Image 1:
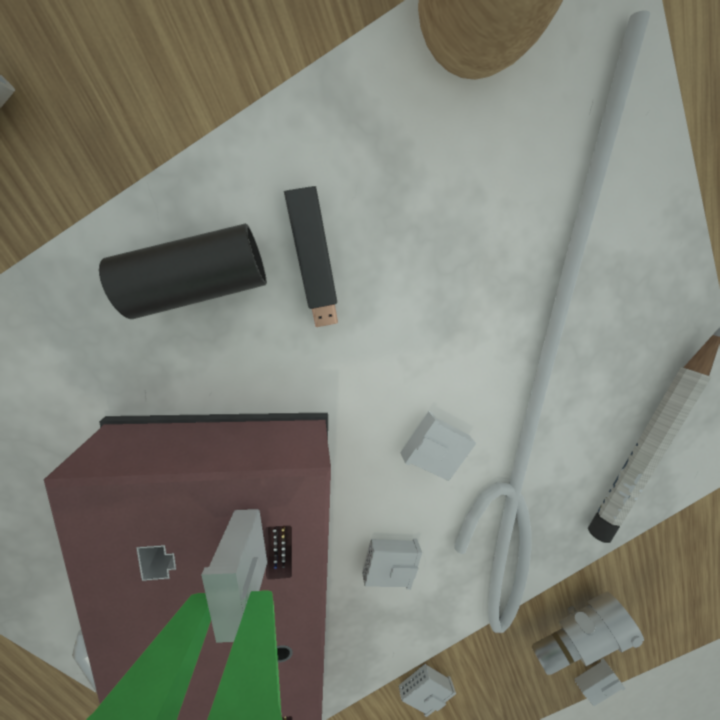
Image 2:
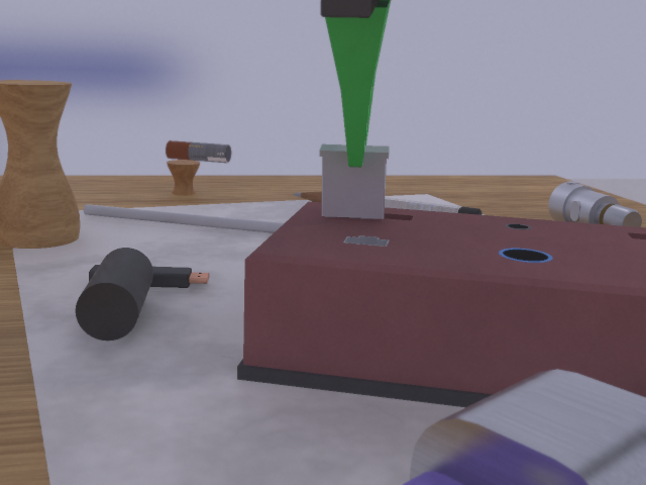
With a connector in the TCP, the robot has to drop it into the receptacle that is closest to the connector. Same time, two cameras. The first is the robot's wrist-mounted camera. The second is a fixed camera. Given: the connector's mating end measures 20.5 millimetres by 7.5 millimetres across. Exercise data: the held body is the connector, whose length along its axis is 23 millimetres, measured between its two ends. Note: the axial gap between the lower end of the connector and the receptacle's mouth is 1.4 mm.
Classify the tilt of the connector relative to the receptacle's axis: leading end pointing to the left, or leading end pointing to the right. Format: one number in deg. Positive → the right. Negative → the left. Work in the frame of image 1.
8
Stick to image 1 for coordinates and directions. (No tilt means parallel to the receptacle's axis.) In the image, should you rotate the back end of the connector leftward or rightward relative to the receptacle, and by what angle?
Rightward, 8°
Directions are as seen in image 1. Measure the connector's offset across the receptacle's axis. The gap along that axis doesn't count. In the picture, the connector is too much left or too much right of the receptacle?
Too much left
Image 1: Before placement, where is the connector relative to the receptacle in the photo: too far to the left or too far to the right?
It's too far to the left.
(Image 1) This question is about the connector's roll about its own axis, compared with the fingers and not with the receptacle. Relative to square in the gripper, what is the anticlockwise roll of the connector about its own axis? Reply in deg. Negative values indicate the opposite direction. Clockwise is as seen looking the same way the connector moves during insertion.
1
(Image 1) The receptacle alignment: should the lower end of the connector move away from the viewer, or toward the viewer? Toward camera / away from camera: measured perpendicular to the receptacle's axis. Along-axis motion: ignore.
Away
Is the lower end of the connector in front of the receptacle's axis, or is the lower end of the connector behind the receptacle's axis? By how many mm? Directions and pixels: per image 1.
In front, 7.4 mm
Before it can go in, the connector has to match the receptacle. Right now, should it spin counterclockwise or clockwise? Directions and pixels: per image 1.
clockwise
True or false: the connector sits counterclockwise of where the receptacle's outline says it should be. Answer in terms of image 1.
True.
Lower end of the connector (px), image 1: (251, 537)
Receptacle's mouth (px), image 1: (278, 553)
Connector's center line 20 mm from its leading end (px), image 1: (229, 599)
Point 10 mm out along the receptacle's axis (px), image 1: (276, 581)
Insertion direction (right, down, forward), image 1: [-0.15, -0.31, 0.94]
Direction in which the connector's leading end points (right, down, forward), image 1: [-0.02, -0.30, 0.96]
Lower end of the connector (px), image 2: (353, 214)
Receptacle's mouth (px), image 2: (380, 215)
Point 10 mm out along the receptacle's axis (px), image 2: (382, 186)
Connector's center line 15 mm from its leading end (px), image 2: (354, 171)
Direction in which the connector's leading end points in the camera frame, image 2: [-0.01, 0.93, 0.37]
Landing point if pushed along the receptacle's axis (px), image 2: (352, 218)
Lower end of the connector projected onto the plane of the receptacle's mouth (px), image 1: (251, 533)
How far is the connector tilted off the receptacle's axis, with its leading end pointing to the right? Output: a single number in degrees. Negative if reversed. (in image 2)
1
